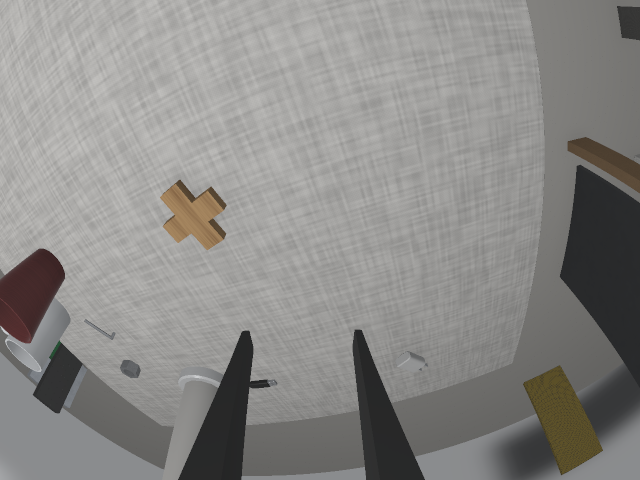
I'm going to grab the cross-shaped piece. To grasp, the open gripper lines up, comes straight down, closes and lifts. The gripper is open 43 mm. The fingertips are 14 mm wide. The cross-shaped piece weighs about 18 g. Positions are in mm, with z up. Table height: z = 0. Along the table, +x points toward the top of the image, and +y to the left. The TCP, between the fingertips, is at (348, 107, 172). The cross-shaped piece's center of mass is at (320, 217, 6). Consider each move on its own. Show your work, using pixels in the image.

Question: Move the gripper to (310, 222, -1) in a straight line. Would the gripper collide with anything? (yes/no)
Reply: Path of the gripper's tip: (302, 339) to (192, 222)
Height above the table: 172 mm to -1 mm
After 197 mm, a finger hits the cross-shaped piece at (177, 231).
Answer: yes

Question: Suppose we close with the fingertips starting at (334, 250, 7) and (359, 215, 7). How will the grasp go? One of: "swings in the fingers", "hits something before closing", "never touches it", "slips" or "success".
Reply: Open fingertips: (160, 205) and (186, 178)
Their height above the table: 7 mm
Way in: clear.
The fingers overlap it by 5 mm from their tips.
Width at the pads: 23 mm
Once gripped, the pads press on it head-on.
Weight: about 18 g
Center of mass: (193, 215), 31 mm horizontally from the middle of where it's gripped
The pads can hold that.
Answer: success

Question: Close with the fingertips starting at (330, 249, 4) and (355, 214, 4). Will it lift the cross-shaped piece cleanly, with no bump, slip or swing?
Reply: Open fingertips: (162, 208) and (189, 181)
Their height above the table: 4 mm
Way in: clear.
The fingers overlap it by 7 mm from their tips.
Width at the pads: 24 mm
Once gripped, the pads press on it head-on.
Weight: about 18 g
Center of mass: (193, 215), 27 mm horizontally from the middle of where it's gripped
The pads can hold that.
Answer: Yes
